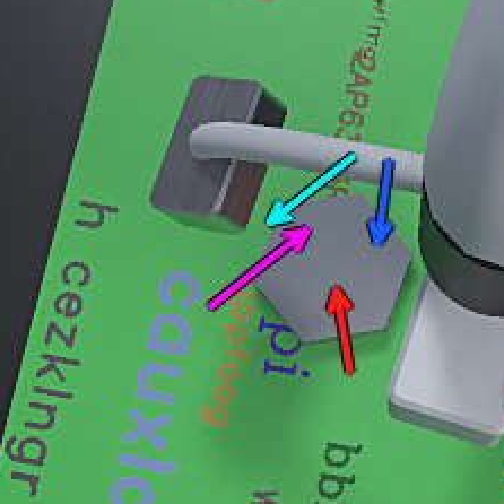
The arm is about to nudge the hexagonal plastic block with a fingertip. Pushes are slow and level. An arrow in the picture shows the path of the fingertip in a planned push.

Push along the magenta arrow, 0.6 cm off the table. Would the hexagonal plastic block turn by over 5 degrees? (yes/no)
yes
